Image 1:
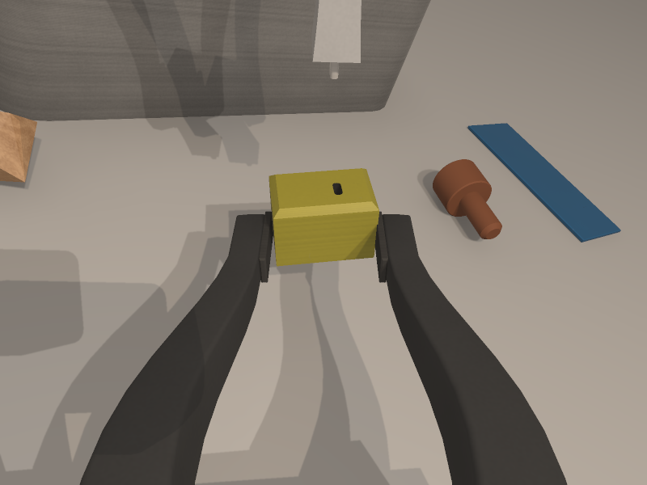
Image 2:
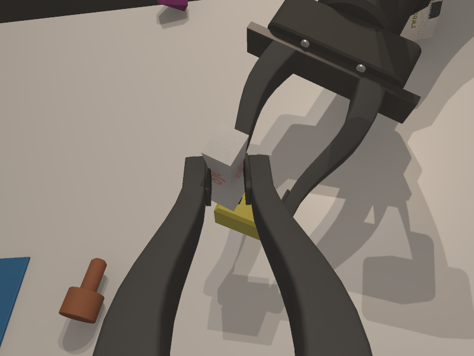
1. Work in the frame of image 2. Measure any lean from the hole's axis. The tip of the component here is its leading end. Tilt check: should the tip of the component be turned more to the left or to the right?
left
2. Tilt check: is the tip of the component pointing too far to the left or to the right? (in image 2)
right
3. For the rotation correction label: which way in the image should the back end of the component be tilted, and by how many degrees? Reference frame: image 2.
Right, 2°
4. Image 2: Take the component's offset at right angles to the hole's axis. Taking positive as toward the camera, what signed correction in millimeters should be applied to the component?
-10.2 mm
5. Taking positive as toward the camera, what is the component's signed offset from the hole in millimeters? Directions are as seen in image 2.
+10.2 mm
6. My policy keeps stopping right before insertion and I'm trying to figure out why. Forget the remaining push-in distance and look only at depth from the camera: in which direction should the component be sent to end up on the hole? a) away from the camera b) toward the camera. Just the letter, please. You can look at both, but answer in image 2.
a
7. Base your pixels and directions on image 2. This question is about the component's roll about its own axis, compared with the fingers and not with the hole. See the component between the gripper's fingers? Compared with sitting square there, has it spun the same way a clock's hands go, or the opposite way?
It has spun the same way as a clock's hands, by 30°.
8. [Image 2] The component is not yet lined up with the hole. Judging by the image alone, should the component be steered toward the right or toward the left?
Toward the right
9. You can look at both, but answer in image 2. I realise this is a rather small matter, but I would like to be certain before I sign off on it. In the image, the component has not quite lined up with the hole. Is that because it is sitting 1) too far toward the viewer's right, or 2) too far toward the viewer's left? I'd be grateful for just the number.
2
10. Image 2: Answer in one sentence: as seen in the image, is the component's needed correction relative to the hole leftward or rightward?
Its needed correction is rightward.
